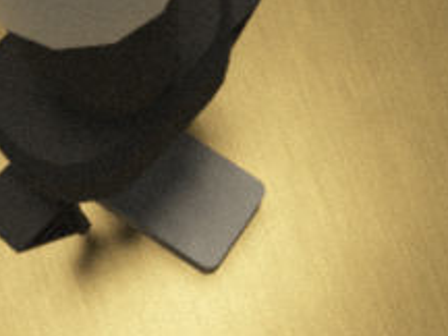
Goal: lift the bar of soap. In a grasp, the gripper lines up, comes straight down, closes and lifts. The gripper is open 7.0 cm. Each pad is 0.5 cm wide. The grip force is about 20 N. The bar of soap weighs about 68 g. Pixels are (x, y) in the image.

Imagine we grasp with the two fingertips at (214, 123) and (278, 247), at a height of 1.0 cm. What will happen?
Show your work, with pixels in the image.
Way in: clear.
The fingers overlap it by 1.3 cm from their tips.
They meet a corner or a slope.
That's too steep for friction to hold.
Answer: It slips out as the fingers close.
